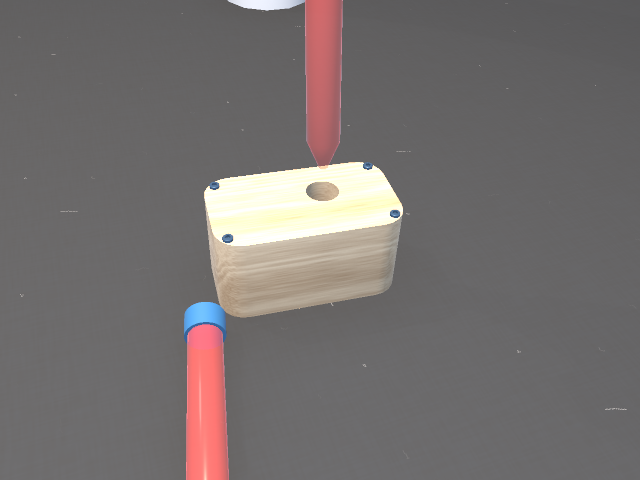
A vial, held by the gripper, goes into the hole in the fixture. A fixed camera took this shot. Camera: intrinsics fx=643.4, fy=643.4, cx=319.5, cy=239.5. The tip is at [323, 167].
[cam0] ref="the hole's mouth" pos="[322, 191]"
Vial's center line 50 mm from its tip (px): [323, 56]
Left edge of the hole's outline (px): [305, 190]
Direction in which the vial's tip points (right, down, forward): [0.00, 0.83, 0.55]
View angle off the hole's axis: 53°
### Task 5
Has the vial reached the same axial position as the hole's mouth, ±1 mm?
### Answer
No
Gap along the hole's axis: 10.7 mm
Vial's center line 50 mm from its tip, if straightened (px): [328, 62]
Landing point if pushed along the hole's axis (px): [322, 187]
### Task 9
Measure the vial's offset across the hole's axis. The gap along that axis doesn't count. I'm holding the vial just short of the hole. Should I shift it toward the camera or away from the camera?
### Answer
I should shift it toward the camera.
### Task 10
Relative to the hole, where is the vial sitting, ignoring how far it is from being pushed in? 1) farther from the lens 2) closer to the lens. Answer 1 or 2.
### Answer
1
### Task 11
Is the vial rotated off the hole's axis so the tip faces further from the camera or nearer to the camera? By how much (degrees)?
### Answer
Nearer, 7°
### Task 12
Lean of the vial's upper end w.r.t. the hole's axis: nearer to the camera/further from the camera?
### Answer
Further
